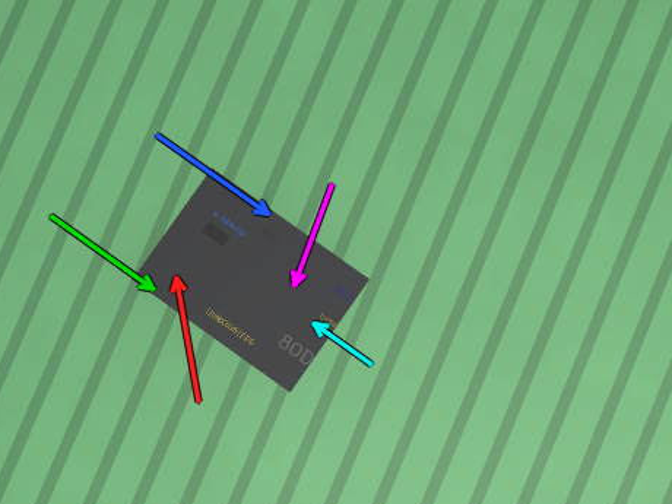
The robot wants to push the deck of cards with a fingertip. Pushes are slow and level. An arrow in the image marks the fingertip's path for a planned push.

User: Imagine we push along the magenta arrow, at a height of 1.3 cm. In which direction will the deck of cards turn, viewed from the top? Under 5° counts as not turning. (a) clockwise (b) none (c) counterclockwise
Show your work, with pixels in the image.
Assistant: The push goes from [331, 185] to [294, 284].
In the image, it goes mostly down.
The center of mass is at [251, 278].
The push's line passes right of the center of mass.
Pushing down, right of the center of mass, turns it clockwise.
Answer: a
